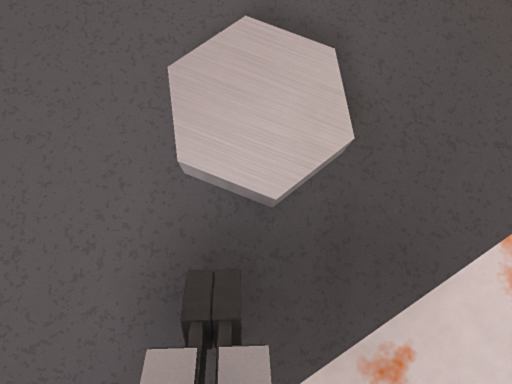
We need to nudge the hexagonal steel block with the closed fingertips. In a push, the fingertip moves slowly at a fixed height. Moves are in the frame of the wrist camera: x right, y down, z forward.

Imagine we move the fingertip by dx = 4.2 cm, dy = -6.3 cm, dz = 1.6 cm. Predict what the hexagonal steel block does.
It slides, and turns counterclockwise by about 35° (seen from above).
